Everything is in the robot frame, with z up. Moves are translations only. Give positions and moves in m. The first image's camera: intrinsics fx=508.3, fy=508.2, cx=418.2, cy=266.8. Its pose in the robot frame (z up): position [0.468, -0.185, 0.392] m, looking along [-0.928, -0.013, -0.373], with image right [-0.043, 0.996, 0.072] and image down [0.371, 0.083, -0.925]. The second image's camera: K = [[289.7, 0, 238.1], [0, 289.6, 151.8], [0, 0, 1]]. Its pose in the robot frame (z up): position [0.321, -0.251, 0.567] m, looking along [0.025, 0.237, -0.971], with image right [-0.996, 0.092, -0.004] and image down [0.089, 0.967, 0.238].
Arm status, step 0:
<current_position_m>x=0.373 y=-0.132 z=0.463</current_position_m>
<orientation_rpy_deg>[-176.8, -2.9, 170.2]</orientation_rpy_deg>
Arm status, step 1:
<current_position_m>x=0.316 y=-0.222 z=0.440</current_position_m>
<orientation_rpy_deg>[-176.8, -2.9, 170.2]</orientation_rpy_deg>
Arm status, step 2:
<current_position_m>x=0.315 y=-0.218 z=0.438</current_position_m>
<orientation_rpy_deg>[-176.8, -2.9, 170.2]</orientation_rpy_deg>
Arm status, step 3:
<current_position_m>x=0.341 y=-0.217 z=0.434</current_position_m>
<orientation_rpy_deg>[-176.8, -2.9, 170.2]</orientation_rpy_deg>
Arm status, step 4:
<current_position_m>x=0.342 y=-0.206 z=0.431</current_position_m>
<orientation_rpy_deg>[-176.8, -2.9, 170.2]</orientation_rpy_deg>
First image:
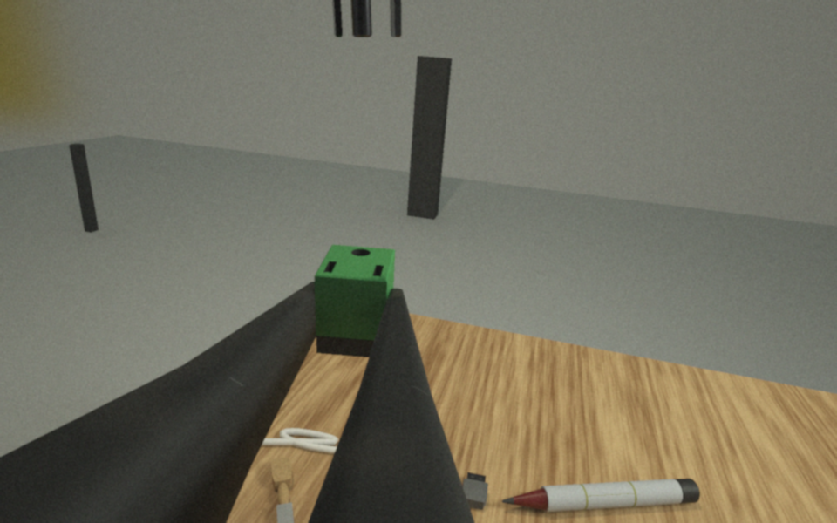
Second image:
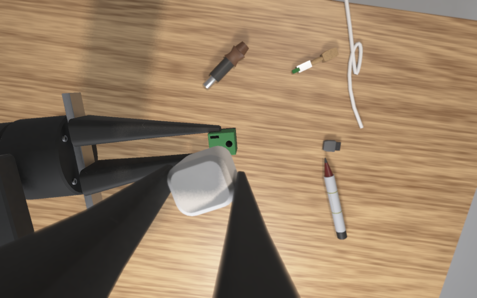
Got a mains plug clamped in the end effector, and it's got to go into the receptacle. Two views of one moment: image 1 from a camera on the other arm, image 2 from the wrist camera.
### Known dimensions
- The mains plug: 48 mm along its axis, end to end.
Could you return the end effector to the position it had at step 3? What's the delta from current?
x=-0.001 y=-0.011 z=0.003
